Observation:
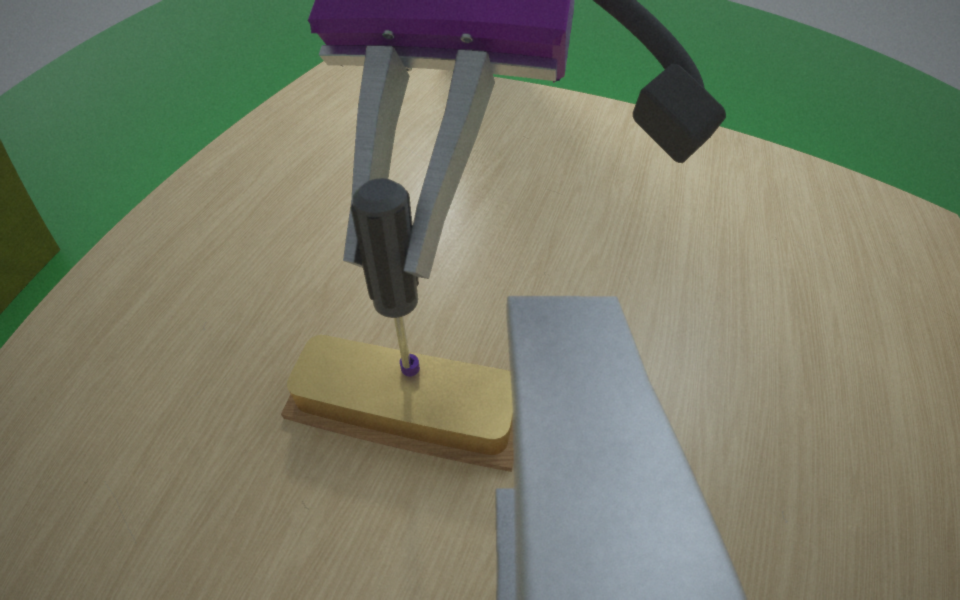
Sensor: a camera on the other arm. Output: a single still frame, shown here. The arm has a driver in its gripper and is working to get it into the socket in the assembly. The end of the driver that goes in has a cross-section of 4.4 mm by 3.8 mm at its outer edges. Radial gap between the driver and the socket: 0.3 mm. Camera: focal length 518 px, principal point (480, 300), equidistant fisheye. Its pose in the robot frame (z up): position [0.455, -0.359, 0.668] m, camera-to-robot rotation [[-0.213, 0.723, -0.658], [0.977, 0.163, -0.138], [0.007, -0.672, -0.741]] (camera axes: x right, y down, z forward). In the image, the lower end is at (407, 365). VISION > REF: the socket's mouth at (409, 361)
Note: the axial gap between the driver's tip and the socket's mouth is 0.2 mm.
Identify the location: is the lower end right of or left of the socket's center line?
Left

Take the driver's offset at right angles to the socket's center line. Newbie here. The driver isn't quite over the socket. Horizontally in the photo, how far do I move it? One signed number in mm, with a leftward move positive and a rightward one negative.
-1 mm

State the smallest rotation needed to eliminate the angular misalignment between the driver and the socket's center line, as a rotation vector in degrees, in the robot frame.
[0, 0, 0]

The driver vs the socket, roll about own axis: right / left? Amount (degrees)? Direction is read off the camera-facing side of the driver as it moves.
Unclear from this view: somewhere between 6.0° left and 28.0° right. A closer look or another angle would help.

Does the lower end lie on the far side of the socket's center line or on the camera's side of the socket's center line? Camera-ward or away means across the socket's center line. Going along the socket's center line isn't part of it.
Camera's side

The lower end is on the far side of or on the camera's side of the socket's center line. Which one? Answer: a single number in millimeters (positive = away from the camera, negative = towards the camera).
-2

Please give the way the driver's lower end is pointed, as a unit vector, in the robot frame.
[0.00, 0.00, -1.00]

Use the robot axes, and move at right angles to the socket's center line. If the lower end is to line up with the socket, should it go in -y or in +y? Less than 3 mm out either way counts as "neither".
neither

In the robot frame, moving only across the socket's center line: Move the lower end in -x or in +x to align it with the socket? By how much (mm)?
3 mm -x

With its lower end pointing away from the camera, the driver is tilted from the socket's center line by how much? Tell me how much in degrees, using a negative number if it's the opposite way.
0.0

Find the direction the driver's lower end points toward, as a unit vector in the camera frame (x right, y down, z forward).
[-0.01, 0.67, 0.74]

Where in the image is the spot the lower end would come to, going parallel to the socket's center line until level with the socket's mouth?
(407, 365)

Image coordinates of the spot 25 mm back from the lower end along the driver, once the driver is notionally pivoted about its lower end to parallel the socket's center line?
(401, 334)
